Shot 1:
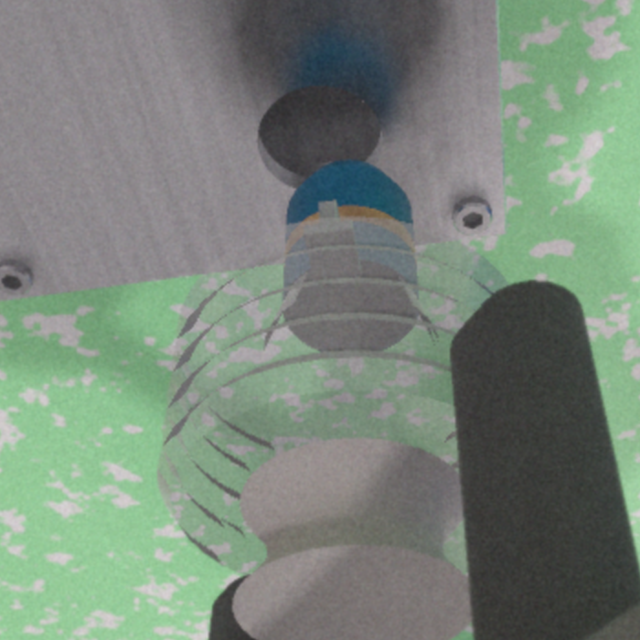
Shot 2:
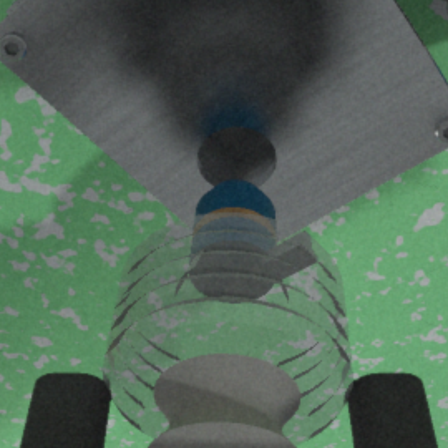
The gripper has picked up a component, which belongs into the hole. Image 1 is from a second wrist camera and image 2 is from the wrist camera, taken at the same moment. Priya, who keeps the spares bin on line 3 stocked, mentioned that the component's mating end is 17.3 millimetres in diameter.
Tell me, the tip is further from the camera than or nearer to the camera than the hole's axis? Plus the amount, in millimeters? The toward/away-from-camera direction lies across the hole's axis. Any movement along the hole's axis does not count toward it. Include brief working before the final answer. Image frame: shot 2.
Shot 2: tip at [236, 202], hole at [236, 160]
Shot 1: tip at [349, 196], hole at [320, 142]
Let g be the gap along the axis, d the offset away from shot 2's camera, and s the offset to the right in shot 2
s ≈ -0.3 mm
In shot 2 it looks 9.3 mm out along the axis: 0.56 g + 0.83 d = 9.3
In shot 1 it looks 3.9 mm across the axis (right is positive): 0.88 d + 0.47 s = 3.9
Solving: g = 9.8 mm, d = 4.6 mm
Answer: 4.6 mm further
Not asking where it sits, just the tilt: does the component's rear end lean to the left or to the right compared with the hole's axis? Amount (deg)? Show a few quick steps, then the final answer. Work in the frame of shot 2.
Tip at [236, 202]
50 mm back along its center line: [227, 390]
If it were straight, that would be at [238, 389]
The difference has a component of 11.1 px to the left
At about 6.0 px/mm, that's 11.1 / 6.0 = 1.8 mm
Its rear end leans asin(1.8 / 50) = 2° that way, so its tip points to the right
Answer: 2° left
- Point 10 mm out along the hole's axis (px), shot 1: [320, 183]
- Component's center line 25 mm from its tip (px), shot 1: [351, 325]
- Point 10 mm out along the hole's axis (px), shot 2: [237, 186]
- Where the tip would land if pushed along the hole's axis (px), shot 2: [235, 177]
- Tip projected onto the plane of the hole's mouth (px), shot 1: [347, 156]
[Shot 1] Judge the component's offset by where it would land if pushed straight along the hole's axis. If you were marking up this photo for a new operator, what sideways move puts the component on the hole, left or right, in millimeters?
Left, 3.9 mm
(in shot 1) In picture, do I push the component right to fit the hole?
No
